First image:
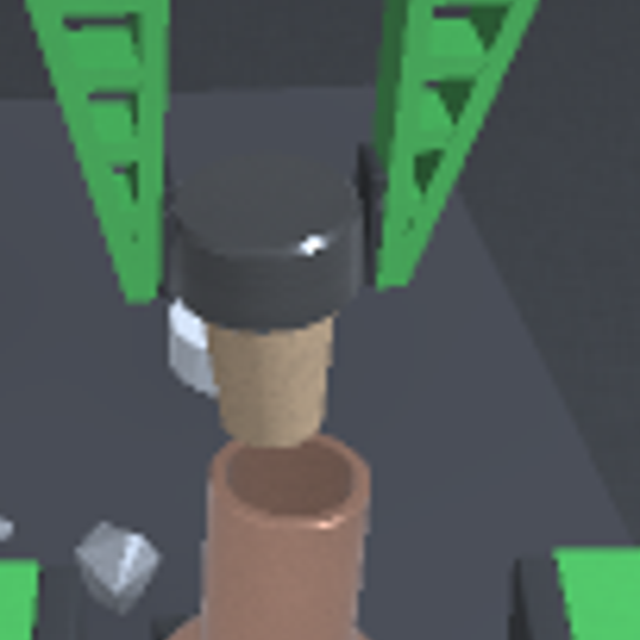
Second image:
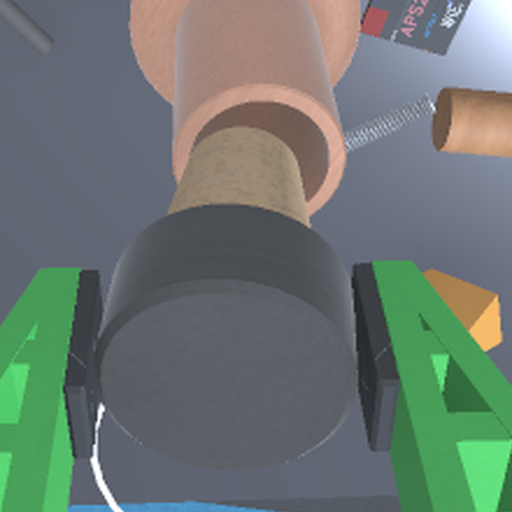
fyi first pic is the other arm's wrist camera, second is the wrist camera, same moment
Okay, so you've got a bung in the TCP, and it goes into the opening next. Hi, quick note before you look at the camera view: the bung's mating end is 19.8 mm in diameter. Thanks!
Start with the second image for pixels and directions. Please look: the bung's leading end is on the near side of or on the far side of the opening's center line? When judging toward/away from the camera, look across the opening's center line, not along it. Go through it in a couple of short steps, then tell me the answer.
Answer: The second image: tip at (242, 175), opening at (259, 162)
The first image: tip at (271, 417), opening at (290, 475)
Let g be the gap along the axis, d the offset away from the second image's camera, and s the offset to the right in the second image
s ≈ -2.5 mm
In the second image it looks 1.5 mm out along the axis: 0.54 g + 0.84 d + 0.01 s = 1.5
In the first image it looks 8.8 mm out along the axis: 0.78 g - 0.59 d + 0.2 s = 8.8
Solving: g = 8.9 mm, d = -3.9 mm
Answer: Near side

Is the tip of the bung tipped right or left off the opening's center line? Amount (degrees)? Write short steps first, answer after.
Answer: Tip at (242, 175)
30 mm back along its center line: (229, 323)
If it were straight, that would be at (254, 323)
The difference has a component of 24.7 px left
At about 8.96 px/mm, that's 24.7 / 8.96 = 2.8 mm
Its back end leans asin(2.8 / 30) = 5° that way, so its tip points right
Answer: 5 deg right

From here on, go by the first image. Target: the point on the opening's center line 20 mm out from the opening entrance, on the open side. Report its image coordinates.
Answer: (299, 373)

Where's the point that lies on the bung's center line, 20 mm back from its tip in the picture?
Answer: (267, 313)

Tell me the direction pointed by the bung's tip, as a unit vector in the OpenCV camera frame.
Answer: [0.03, 0.77, 0.64]

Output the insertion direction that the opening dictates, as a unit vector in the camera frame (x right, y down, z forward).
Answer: [-0.06, 0.78, 0.62]

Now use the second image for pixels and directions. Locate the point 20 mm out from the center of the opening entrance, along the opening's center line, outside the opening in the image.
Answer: (268, 246)

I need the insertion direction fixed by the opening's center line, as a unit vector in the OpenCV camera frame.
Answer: [-0.02, -0.59, 0.81]

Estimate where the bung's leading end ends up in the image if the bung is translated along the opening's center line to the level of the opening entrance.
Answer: (240, 141)

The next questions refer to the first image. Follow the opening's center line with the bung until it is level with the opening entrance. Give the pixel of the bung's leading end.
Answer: (268, 462)
